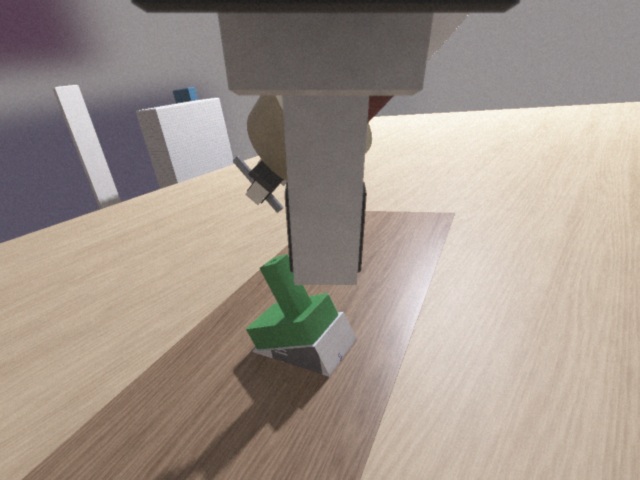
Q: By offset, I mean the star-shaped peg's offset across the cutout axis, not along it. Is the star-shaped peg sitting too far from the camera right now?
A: Yes
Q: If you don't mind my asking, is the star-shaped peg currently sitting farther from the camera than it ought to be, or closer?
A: farther
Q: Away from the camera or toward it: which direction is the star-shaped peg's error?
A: Away from the camera.
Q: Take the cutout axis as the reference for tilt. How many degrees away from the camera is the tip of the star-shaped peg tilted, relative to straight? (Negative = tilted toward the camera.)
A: -11°
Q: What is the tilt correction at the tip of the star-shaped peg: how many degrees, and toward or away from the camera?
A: 11° away from the camera
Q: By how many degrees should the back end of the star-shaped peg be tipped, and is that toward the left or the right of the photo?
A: 14°, toward the right.
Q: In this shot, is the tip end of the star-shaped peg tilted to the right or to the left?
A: It's tilted to the right.
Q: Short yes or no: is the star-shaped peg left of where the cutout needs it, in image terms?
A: No
